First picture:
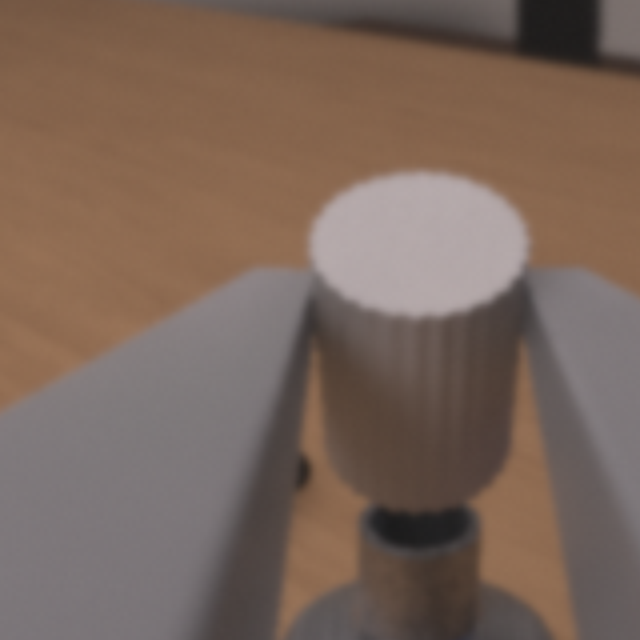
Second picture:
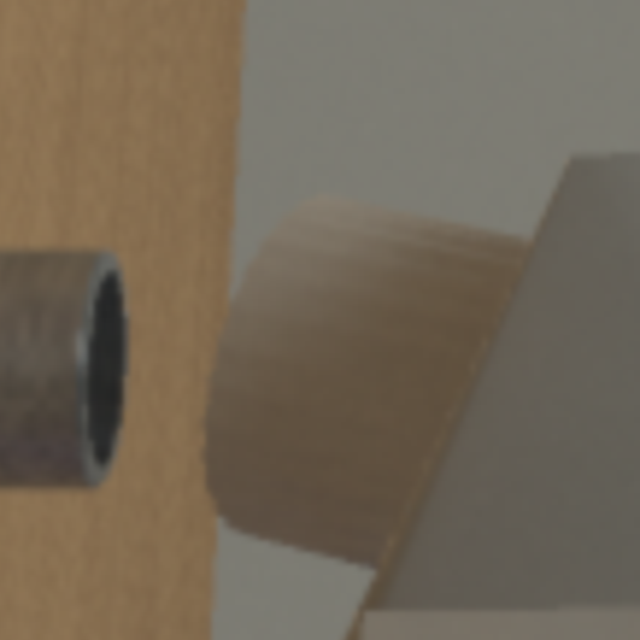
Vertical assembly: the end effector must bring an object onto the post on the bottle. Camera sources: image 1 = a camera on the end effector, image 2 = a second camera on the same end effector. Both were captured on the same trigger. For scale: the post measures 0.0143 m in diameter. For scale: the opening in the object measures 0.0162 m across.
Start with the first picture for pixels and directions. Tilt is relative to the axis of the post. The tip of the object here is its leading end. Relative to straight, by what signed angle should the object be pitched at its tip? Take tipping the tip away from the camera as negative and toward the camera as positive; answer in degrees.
+22°

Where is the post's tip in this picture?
[419, 520]

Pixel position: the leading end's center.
[417, 438]

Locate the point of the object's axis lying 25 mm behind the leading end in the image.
[419, 275]

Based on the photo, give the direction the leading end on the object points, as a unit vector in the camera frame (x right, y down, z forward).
[0.01, 0.85, 0.52]

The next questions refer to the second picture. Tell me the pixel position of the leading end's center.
[289, 362]

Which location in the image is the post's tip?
[106, 367]

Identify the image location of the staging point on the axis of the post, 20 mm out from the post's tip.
[435, 365]

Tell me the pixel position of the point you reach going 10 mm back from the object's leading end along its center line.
[437, 397]

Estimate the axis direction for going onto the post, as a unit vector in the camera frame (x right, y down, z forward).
[-1.00, -0.01, -0.05]

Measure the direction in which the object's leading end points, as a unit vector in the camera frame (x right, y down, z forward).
[-0.94, -0.15, 0.29]

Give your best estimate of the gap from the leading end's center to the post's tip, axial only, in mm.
11.1 mm

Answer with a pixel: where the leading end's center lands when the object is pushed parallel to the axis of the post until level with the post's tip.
[106, 363]

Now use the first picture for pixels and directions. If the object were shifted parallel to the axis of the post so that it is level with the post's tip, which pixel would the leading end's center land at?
[417, 520]
